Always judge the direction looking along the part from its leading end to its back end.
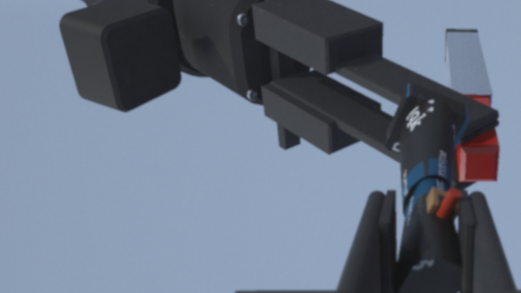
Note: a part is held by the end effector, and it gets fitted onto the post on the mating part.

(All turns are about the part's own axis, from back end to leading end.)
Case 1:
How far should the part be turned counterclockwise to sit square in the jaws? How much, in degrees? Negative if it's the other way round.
-23
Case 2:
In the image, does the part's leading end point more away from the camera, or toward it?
away
